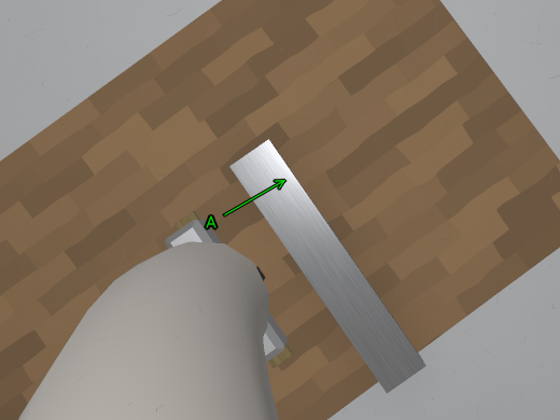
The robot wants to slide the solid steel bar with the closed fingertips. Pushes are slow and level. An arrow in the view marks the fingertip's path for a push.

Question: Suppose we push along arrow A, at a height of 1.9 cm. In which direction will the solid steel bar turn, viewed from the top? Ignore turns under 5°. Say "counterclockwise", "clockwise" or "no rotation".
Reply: clockwise
